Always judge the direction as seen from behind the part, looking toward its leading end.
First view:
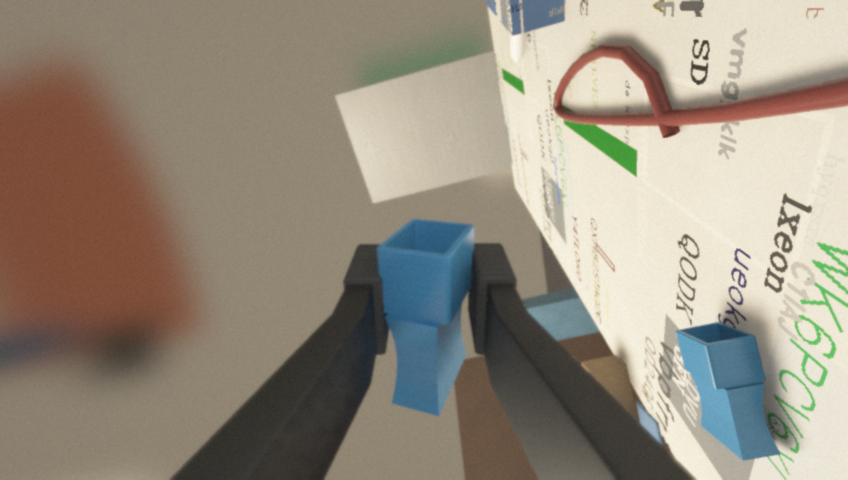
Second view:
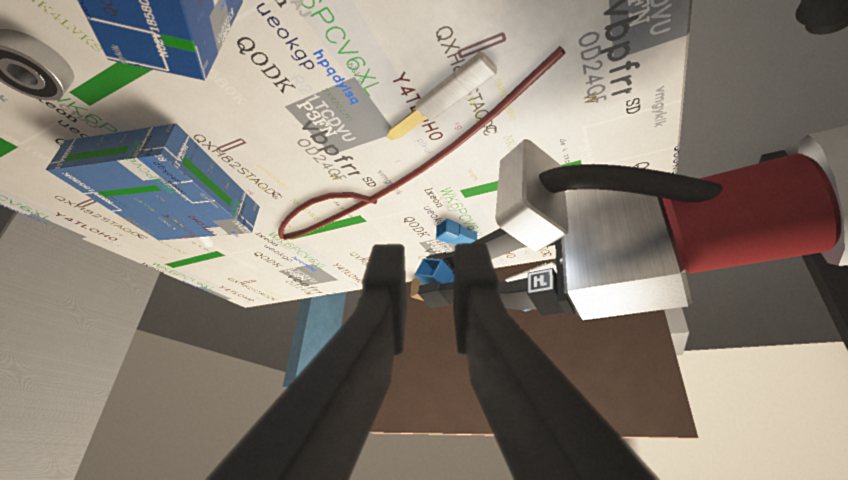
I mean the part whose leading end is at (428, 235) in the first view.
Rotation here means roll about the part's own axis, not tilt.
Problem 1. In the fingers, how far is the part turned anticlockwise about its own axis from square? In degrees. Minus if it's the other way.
20
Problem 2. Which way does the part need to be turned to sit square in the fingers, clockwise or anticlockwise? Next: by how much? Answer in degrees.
20° clockwise
